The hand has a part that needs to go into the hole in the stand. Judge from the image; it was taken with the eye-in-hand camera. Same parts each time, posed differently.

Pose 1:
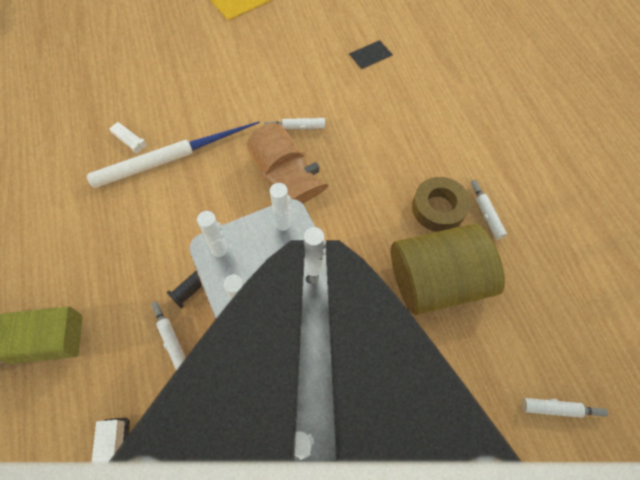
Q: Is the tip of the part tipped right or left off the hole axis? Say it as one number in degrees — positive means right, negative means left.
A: 0.0
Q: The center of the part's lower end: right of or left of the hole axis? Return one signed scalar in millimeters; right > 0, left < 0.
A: +1.6
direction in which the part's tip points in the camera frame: [0.00, 0.44, 0.90]

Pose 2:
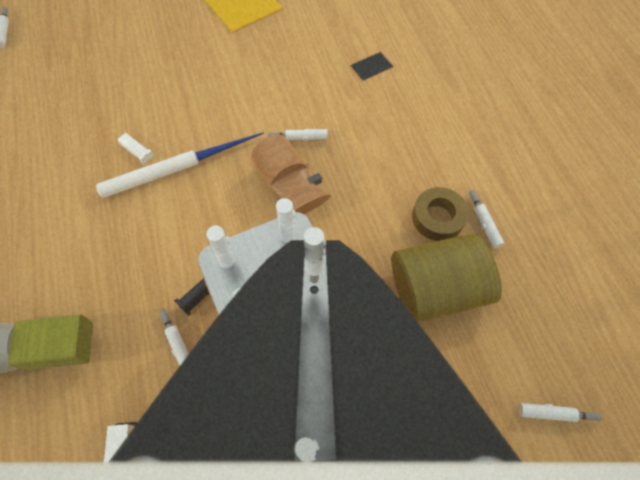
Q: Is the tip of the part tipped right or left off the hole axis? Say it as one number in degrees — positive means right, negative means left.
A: 0.0
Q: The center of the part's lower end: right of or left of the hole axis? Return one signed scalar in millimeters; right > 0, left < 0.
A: 0.0
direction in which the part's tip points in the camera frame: [0.00, 0.44, 0.90]

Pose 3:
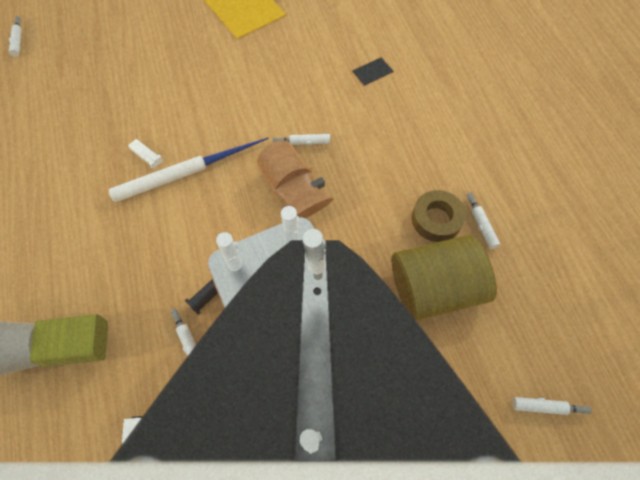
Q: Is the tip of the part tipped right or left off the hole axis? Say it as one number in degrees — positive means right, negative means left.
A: +2.3
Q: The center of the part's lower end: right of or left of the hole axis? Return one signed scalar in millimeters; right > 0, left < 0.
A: +0.4
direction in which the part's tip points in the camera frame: [0.05, 0.39, 0.92]

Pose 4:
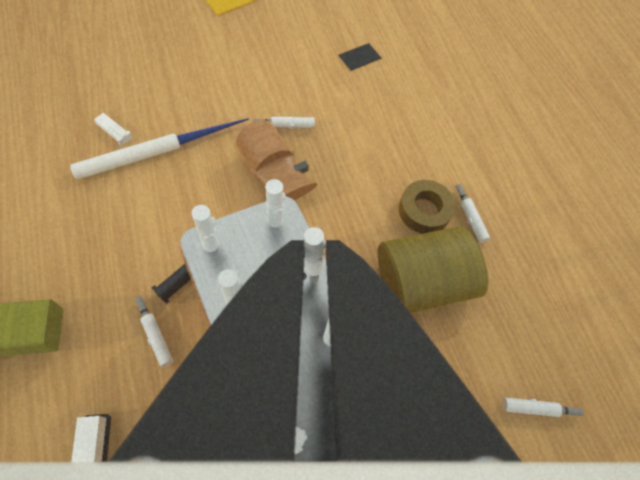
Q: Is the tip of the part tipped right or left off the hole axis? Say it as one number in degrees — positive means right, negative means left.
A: +3.5
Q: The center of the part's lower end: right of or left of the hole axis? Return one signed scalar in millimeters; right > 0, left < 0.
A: +4.8
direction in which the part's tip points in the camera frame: [0.00, 0.44, 0.90]

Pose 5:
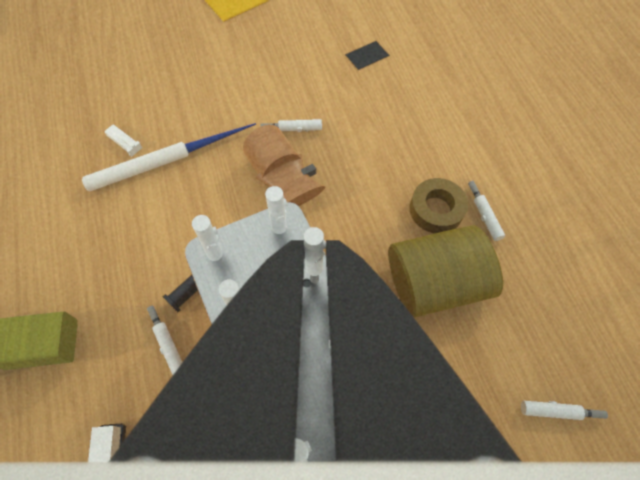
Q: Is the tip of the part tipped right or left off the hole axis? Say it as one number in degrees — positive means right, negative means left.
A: +0.4
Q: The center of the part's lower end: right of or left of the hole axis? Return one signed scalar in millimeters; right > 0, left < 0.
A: +3.0
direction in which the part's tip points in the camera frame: [0.01, 0.44, 0.90]

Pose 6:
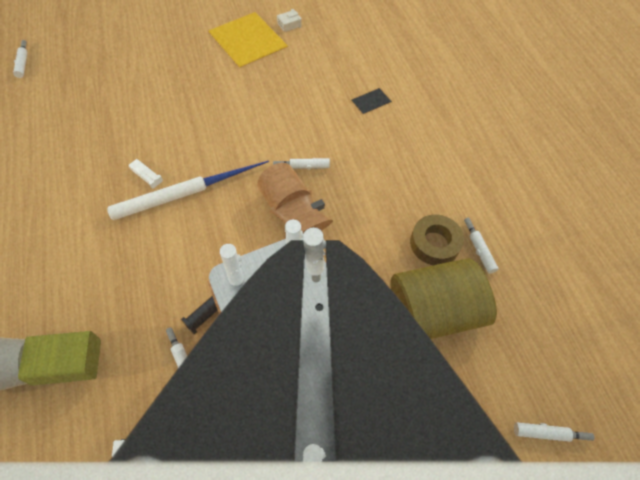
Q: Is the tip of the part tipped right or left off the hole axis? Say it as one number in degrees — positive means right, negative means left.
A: +2.3
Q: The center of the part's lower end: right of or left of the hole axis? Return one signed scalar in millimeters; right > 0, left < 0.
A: -2.0
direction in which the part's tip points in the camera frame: [0.03, 0.42, 0.91]

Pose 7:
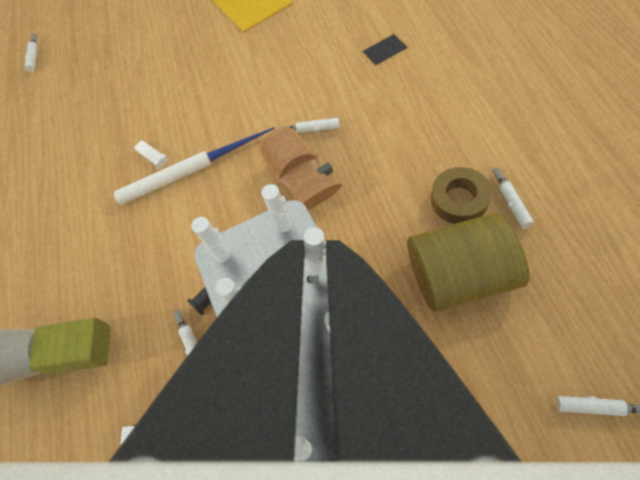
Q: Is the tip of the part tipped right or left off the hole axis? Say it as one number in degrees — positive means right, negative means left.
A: -7.3
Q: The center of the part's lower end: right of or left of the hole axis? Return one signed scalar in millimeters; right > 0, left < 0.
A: +1.1
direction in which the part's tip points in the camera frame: [0.00, 0.44, 0.90]

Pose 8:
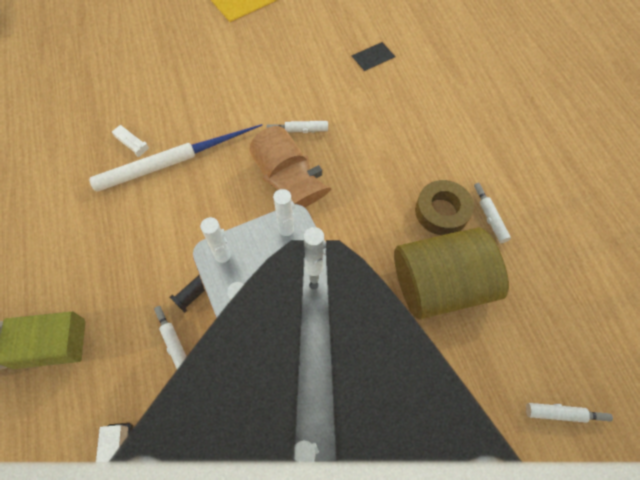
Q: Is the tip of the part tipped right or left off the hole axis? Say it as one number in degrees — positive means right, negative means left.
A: -0.2
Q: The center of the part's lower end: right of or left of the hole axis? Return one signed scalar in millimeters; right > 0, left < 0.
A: +0.1
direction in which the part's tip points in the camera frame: [0.00, 0.44, 0.90]
